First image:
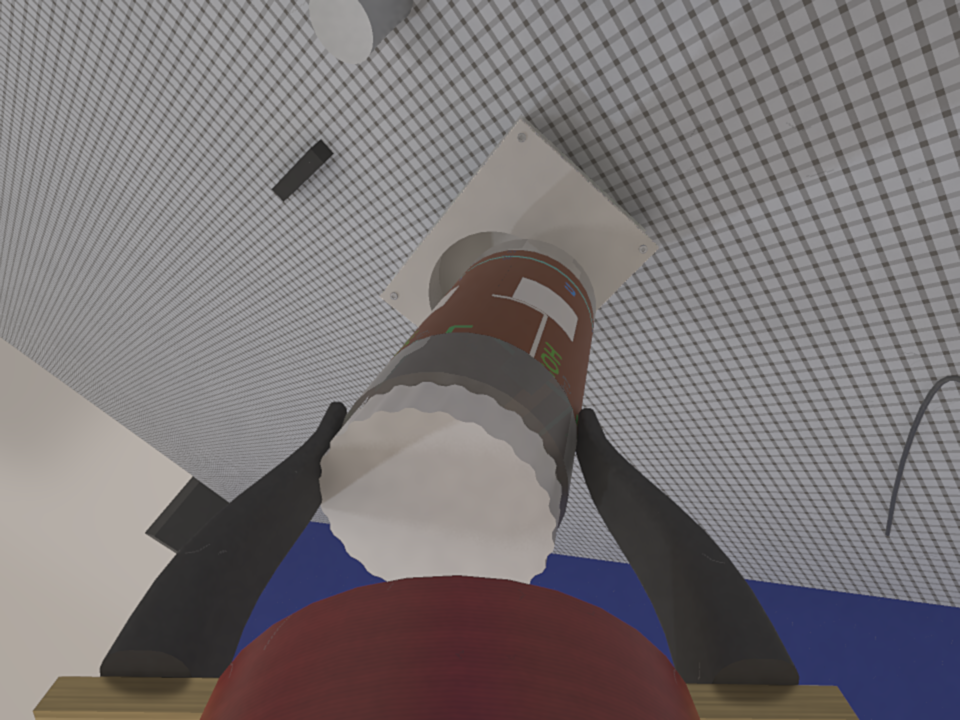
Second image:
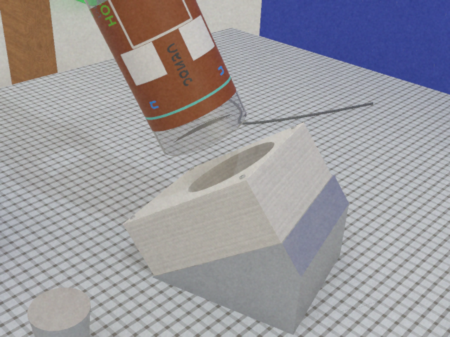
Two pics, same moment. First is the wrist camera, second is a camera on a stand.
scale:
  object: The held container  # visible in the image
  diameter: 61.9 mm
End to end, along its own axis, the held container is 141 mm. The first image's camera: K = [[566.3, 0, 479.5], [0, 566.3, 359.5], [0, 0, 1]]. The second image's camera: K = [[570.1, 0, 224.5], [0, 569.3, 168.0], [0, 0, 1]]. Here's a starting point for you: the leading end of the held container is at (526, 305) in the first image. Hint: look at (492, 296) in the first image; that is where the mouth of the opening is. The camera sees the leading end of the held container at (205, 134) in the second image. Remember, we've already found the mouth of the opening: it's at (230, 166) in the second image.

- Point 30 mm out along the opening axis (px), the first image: (488, 315)
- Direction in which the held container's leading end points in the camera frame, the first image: [0.23, -0.44, 0.87]
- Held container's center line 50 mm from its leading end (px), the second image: (173, 66)
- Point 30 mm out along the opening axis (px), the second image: (208, 126)
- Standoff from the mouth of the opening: 24.5 mm
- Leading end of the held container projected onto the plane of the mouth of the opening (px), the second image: (223, 165)
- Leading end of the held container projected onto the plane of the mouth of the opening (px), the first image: (526, 290)

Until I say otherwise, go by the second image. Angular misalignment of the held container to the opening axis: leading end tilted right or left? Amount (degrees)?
Left, 3°

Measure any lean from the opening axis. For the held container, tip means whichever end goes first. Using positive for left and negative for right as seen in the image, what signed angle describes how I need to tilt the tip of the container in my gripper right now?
-3°

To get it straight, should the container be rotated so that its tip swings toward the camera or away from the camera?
Toward the camera

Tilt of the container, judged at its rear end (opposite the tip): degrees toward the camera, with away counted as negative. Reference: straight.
9°

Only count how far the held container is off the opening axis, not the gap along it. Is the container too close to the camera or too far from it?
Too far

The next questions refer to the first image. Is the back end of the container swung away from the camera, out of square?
Yes

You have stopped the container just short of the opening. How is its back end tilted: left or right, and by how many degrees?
Left, 9°

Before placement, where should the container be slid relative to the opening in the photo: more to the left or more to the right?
It should be slid more to the left.

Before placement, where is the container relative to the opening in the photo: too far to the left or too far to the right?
It's too far to the right.
